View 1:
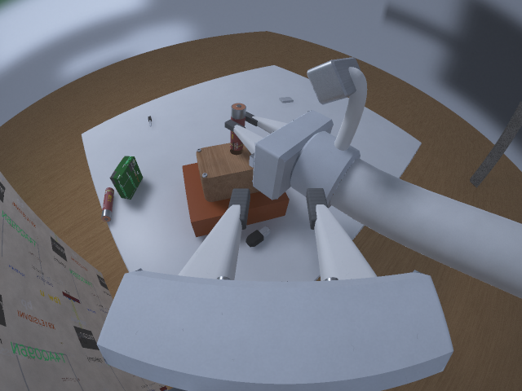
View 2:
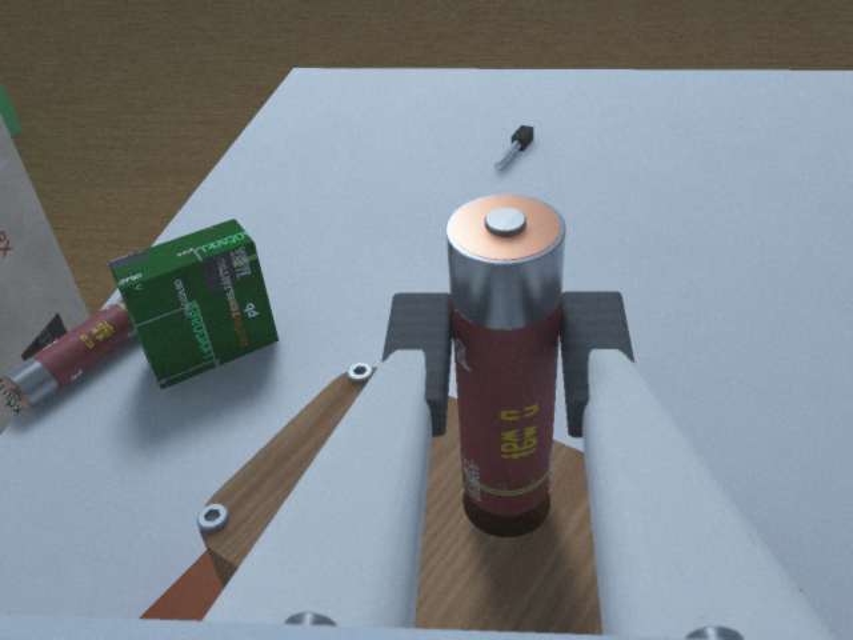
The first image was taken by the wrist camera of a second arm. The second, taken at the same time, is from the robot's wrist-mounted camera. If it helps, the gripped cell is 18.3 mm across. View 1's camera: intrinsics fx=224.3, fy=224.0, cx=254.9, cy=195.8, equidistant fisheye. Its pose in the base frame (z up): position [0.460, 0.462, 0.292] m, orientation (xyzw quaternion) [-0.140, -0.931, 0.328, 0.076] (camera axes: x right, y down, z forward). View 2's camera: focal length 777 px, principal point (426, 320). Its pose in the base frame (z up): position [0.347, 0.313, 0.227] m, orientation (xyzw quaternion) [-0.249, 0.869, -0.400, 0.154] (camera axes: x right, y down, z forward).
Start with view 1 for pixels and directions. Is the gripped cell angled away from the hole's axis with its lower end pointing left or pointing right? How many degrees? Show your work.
Lower end at (236, 146)
50 mm back along its center line: (238, 116)
If it were straight, that would be at (236, 115)
The difference has a component of 1.7 px right
At about 0.8 px/mm, that's 1.7 / 0.8 = 2.1 mm
Its top leans asin(2.1 / 50) = 2° that way, so its lower end points left
Answer: 2° left
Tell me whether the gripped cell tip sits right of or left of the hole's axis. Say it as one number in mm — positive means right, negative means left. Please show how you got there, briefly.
Lower end at (236, 146), hole at (236, 150)
Gap along the axis ≈ 7.4 mm
Pushed straight in, it lands at (236, 150)
Its miss has a component of 0.1 px right
Scale that way ≈ 0.71 px/mm
Offset = 0.1 / 0.71 = 0.1 mm
Answer: 0.1
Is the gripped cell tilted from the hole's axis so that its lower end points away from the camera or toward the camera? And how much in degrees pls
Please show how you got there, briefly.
If it were straight, the gripped cell would be seen about 52° from end-on
It's seen about 50° from end-on
Its top leans 52 - 50 = 2° toward the camera, so its lower end points away from the camera
Answer: 2° away
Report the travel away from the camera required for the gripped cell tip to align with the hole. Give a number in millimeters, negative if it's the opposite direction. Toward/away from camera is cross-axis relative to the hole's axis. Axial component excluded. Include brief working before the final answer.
View 1: lower end at (236, 146), hole at (236, 150)
View 2: lower end at (506, 478), hole at (506, 500)
Let g be the gap along the axis, d the offset away from view 1's camera, and s the offset to the right in view 1
s ≈ 0.1 mm
In view 1 it looks 5.7 mm out along the axis: 0.78 g + 0.63 d = 5.7
In view 2 it looks 0.0 mm across the axis (right is positive): 0.69 d + 0.72 s = 0.0
Solving: g = 7.4 mm, d = -0.1 mm
Answer: 0.1
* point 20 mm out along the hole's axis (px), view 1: (236, 139)
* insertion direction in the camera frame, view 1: [-0.05, 0.63, 0.77]
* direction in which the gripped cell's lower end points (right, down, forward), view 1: [-0.09, 0.60, 0.79]
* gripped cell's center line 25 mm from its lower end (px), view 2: (506, 399)
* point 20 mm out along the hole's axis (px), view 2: (506, 437)
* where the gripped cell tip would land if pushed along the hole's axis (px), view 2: (506, 501)
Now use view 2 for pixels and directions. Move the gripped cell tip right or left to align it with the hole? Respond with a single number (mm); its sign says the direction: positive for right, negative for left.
0.0
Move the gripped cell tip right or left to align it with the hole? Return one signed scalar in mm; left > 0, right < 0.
0.0
